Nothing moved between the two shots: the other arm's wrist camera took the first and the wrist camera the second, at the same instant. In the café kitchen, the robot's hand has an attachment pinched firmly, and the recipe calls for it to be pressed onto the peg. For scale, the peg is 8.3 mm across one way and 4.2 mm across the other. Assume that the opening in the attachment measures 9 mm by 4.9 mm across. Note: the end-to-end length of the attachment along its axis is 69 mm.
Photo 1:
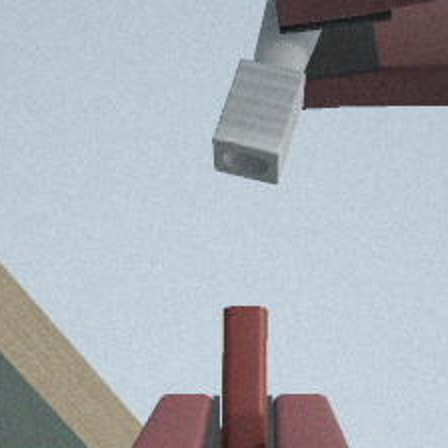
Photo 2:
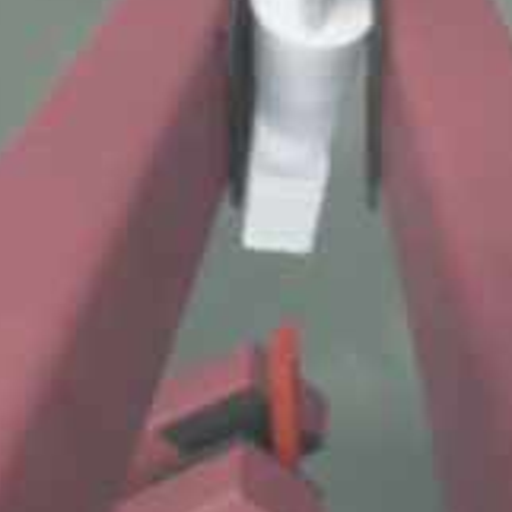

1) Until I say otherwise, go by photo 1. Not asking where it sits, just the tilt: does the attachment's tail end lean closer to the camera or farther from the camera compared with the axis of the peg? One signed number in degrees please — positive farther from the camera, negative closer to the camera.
6
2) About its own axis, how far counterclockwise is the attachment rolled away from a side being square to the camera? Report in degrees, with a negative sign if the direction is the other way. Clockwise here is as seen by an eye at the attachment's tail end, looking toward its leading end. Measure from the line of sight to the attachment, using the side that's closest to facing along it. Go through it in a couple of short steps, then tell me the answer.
Across its leading end, its midline runs from (212, 155) to (278, 171)
Square to the camera, that would run from (213, 150) to (277, 176)
So it's rolled about 13° clockwise
Answer: -13
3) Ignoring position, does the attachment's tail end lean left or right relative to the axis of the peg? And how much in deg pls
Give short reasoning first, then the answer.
Leading end at (245, 163)
30 mm back along its center line: (286, 41)
If it were straight, that would be at (246, 22)
The difference has a component of 40.1 px right
At about 4.99 px/mm, that's 40.1 / 4.99 = 8.0 mm
Its tail end leans asin(8.0 / 30) = 15° that way, so its leading end points left
Answer: Right, 15 degrees
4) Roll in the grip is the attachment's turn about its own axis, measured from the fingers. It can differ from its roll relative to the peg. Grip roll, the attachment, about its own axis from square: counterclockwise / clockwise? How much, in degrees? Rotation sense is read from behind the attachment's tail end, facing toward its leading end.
Clockwise, 1 degree
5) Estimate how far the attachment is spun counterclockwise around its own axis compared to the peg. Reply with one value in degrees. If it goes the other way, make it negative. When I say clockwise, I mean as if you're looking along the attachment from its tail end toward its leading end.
0
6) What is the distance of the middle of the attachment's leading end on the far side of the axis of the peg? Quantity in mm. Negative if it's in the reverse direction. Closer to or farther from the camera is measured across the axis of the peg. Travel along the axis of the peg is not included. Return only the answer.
0.0
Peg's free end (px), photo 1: (245, 310)
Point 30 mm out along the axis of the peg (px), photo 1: (246, 161)
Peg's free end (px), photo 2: (284, 343)
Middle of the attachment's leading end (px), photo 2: (280, 207)
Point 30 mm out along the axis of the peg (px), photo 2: (280, 206)
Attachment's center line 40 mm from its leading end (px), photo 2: (309, 30)
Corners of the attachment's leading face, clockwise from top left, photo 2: (252, 164), (315, 170), (310, 253), (243, 247)
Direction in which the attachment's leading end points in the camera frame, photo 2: [-0.11, 0.58, 0.80]
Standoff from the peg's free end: 29.6 mm
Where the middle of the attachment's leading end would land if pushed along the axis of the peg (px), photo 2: (284, 342)
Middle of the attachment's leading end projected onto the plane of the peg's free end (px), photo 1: (244, 310)
